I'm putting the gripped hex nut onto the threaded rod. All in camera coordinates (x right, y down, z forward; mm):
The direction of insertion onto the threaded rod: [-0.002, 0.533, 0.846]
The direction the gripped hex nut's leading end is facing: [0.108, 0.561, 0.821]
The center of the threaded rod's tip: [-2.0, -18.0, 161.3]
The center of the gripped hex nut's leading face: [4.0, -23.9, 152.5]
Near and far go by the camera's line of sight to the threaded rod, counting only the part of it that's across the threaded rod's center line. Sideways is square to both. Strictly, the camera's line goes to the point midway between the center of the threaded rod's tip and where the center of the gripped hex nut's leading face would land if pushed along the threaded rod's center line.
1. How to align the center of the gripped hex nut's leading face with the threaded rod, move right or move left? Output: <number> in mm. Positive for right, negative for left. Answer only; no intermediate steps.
-5.9
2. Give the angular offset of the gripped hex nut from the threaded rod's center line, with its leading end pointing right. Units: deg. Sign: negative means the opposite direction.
6
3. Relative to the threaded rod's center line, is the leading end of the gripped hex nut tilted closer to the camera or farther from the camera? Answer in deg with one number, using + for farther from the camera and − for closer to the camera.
-2
